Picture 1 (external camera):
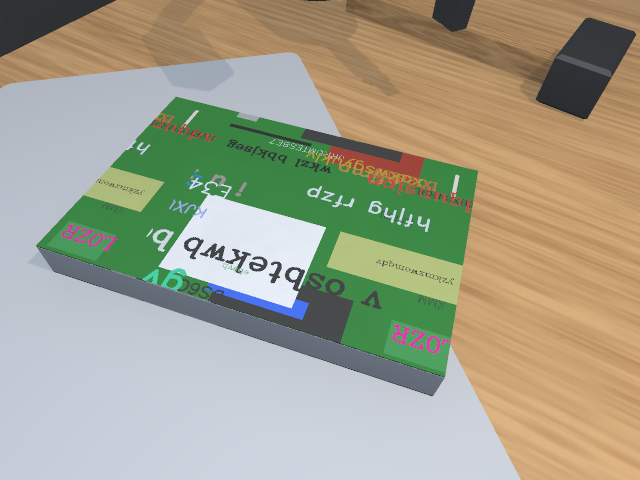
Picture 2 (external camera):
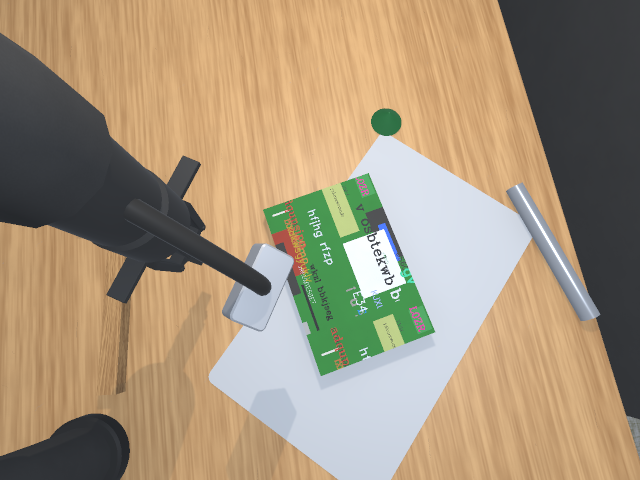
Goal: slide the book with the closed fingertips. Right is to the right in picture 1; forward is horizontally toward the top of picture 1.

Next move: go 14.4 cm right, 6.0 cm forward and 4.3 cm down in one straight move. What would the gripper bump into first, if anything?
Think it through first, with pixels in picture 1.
Path of the gripper's tip: [448, 22] to [594, 48]
Height above the table: 7.5 cm to 3.2 cm
After 12.1 cm, a finger hits the mallet at [570, 42].
Answer: The mallet
